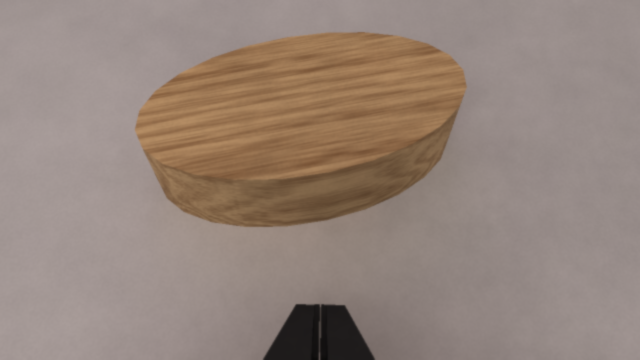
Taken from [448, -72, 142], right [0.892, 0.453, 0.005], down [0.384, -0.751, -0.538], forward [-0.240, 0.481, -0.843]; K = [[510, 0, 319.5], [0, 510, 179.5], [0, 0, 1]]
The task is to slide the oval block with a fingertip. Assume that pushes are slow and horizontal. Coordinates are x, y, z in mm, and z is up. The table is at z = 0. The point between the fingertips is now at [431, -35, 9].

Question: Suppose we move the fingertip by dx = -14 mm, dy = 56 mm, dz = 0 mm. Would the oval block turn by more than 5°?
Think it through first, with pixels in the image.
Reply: The push goes from [320, 322] to [361, 148].
In the image, it goes mostly up.
The center of mass is at [306, 127]. Projected to the push's height, it's at [307, 136].
The push's line passes right of the center of mass.
Pushing up, right of the center of mass, turns it counterclockwise.
Answer: Yes.
